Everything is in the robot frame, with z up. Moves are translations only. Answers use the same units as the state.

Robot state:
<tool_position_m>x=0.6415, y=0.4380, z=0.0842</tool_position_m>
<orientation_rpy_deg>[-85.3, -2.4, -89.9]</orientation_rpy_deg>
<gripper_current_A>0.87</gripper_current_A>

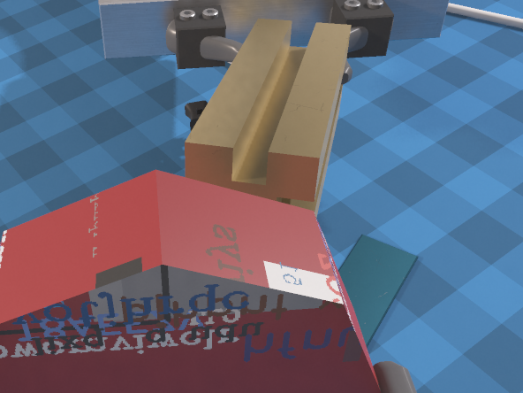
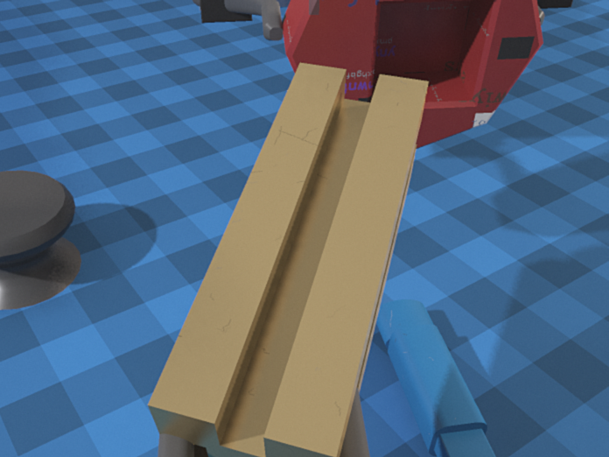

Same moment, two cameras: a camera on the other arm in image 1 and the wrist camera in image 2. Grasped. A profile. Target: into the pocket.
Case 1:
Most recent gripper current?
0.87 A

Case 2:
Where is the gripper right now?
x=0.6415, y=0.4380, z=0.0842
